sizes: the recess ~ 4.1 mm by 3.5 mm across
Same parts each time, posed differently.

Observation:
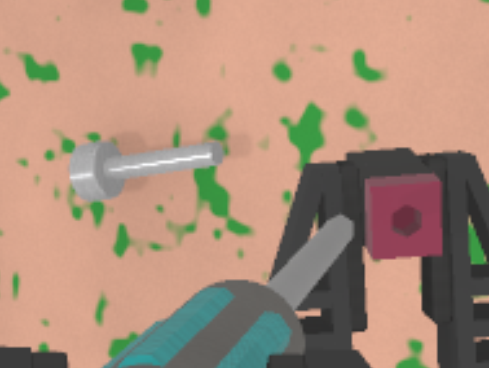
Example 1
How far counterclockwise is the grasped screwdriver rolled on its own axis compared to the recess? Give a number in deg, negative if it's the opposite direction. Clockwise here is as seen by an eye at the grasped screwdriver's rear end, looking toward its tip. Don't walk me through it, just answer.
-5

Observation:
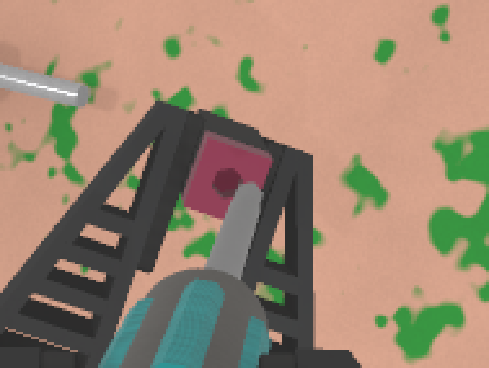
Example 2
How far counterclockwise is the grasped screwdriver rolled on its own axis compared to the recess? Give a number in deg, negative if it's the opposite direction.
3

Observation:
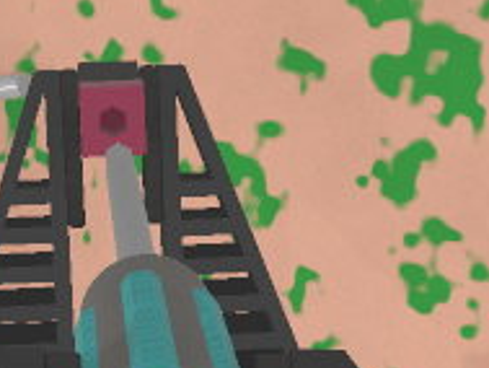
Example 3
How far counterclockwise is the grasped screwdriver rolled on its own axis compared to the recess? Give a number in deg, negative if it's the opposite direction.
0
